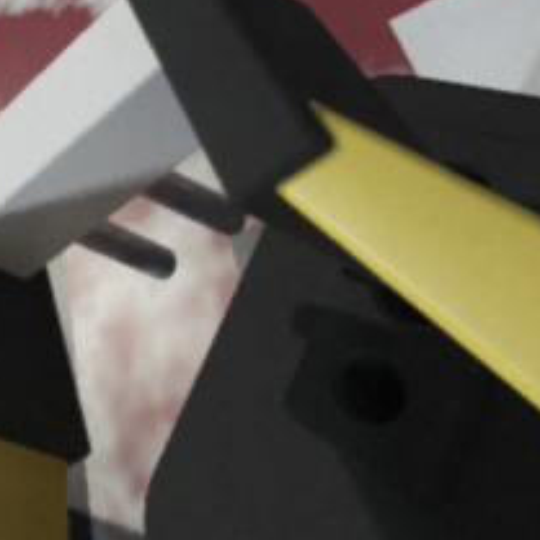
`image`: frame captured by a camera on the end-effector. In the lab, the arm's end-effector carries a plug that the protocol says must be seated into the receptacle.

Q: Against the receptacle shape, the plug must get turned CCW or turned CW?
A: CCW

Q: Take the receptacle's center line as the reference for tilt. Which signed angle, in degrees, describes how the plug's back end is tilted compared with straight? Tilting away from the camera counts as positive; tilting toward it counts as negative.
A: +2°

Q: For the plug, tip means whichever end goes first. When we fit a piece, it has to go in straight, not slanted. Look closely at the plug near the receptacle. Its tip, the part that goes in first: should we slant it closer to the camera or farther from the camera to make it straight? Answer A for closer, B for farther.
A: B

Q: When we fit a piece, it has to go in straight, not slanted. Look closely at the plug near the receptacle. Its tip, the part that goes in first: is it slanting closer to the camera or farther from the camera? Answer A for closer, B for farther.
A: A

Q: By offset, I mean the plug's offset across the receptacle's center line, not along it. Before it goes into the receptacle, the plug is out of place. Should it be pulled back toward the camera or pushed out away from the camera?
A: Pulled back
